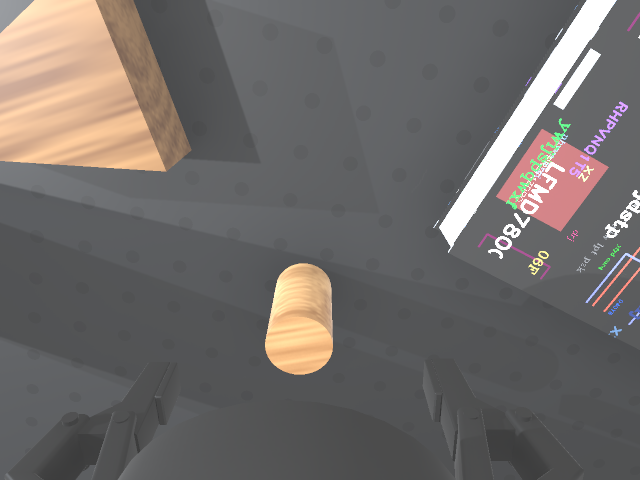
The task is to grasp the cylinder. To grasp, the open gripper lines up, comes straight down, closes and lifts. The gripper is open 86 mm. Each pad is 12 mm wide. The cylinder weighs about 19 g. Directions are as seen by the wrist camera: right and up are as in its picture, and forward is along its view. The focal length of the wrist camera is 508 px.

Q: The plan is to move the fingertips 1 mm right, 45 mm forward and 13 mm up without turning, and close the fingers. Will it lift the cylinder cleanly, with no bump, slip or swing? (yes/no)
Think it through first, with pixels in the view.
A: Open fingertips: [211, 319] and [405, 316]
Their height above the table: 35 mm
Way in: clear.
The fingers overlap it by 18 mm from their tips.
Width at the pads: 28 mm
Once gripped, the pads press on it head-on.
Weight: about 19 g
Center of mass: [301, 314], 3 mm horizontally from the middle of where it's gripped
The pads can hold that.
Answer: yes
